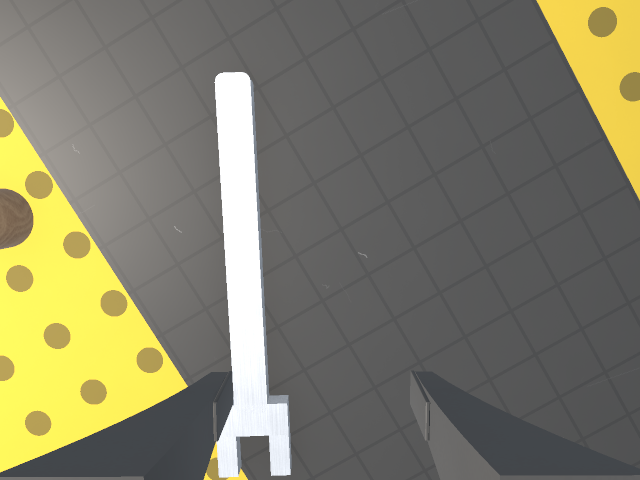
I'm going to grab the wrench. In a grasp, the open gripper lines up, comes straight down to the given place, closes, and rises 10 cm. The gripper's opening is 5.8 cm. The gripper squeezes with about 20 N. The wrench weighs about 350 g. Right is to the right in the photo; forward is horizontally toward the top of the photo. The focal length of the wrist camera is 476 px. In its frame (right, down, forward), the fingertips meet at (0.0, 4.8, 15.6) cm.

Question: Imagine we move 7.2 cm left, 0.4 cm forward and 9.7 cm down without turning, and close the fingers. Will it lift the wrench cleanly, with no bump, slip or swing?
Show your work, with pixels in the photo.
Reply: Open fingertips: (130, 303) and (240, 303)
Their height above the table: 0.6 cm
Way in: a finger hits the wrench at (241, 315).
Answer: No
